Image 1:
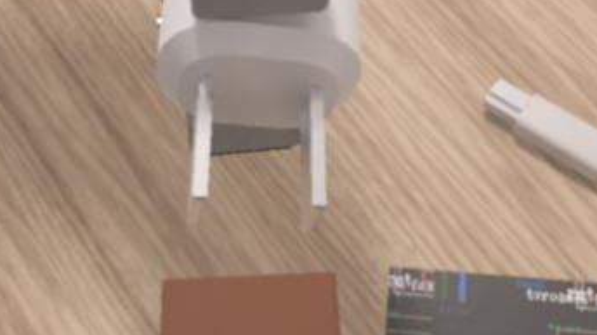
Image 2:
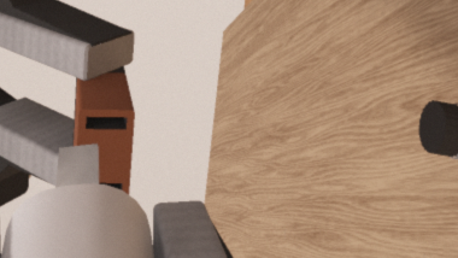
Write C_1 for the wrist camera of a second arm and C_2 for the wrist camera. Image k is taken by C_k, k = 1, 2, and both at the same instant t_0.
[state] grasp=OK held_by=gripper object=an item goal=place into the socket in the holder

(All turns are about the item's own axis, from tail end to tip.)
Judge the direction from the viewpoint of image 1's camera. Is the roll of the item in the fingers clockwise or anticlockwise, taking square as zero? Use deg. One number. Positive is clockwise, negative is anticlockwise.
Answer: 5

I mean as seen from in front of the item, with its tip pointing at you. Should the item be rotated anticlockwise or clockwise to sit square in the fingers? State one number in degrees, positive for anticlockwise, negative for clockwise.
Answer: 5

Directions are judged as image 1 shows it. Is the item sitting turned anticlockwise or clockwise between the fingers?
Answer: Clockwise
